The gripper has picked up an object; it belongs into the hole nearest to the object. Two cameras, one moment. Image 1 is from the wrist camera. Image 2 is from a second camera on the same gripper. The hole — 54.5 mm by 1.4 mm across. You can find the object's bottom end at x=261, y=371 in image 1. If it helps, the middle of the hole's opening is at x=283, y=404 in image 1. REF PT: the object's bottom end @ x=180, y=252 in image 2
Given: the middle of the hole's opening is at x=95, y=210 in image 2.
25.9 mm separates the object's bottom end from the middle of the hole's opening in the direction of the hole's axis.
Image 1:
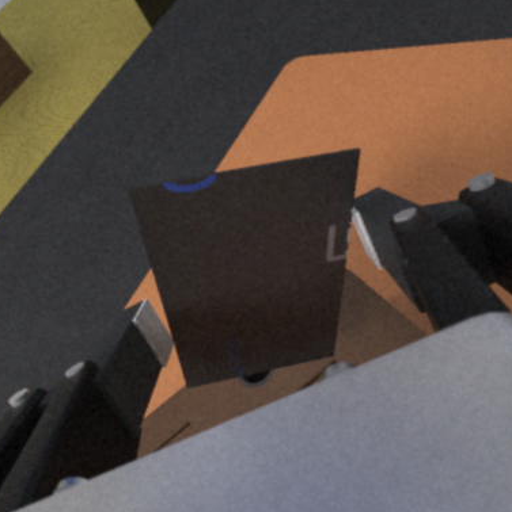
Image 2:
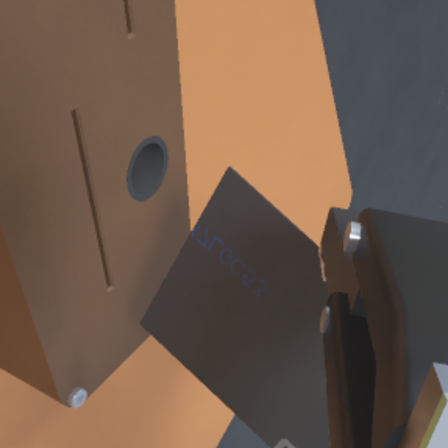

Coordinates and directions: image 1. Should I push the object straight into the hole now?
Not yet. Swing the object's back end 20° left and 6° toward the bottom of the picture, pivoting on its tip. Turn it 19° counterclockwise, as seen from its back end. Move the object 1.3 mm left and 2.2 mm toward the bottom of the picture. Then guide it straight in.
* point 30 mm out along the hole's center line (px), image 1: x=253, y=372
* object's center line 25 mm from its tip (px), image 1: x=258, y=329
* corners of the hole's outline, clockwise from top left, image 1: x=230, y=445, x=333, y=360, x=335, y=363, x=232, y=448
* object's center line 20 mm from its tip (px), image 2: x=238, y=306
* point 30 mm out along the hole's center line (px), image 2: x=190, y=254
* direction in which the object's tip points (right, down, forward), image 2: [-0.73, -0.68, 0.07]
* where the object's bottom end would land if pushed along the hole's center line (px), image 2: x=99, y=215
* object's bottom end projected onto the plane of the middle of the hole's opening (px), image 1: x=286, y=398
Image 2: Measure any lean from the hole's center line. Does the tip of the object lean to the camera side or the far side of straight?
It leans to the camera side, by 11°.
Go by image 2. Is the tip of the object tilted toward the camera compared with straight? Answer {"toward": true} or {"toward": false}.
{"toward": true}
